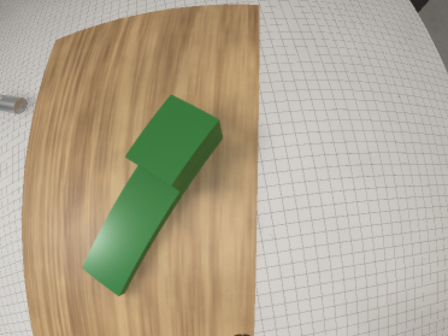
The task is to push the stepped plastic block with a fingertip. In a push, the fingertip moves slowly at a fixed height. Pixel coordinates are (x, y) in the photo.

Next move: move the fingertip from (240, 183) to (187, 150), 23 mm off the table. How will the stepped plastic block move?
It slides, and turns counterclockwise by about 10° (seen from above).
